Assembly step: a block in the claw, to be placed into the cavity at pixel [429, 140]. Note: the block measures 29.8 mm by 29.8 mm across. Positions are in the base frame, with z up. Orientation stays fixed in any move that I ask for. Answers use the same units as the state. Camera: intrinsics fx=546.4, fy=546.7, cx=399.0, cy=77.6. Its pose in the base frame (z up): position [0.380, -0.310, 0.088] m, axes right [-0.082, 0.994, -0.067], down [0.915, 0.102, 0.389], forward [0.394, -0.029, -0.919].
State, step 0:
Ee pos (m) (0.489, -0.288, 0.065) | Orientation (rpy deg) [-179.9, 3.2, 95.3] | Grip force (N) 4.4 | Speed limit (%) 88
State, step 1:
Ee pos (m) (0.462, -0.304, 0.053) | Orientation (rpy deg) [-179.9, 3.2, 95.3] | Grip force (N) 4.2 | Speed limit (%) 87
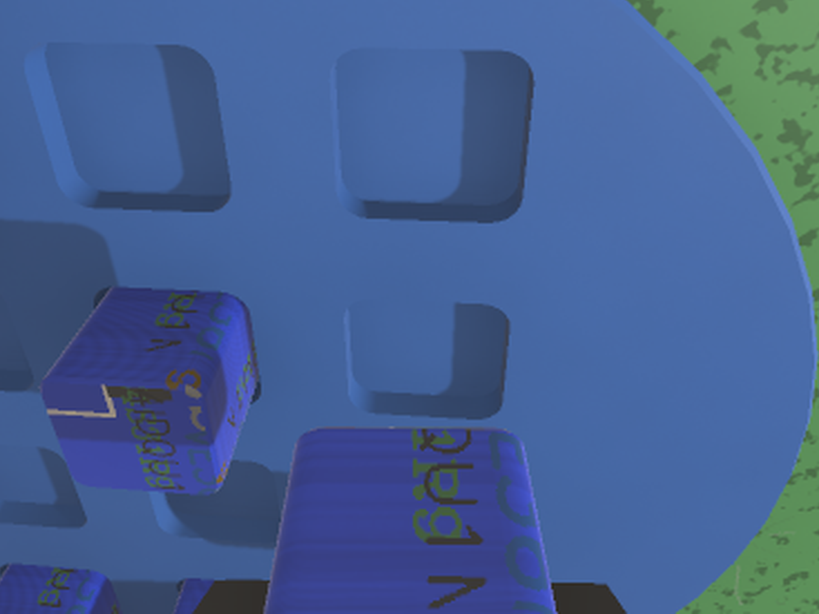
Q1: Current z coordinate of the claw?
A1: 0.053 m
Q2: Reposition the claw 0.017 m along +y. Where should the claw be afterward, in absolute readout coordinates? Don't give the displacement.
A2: (0.462, -0.287, 0.053)
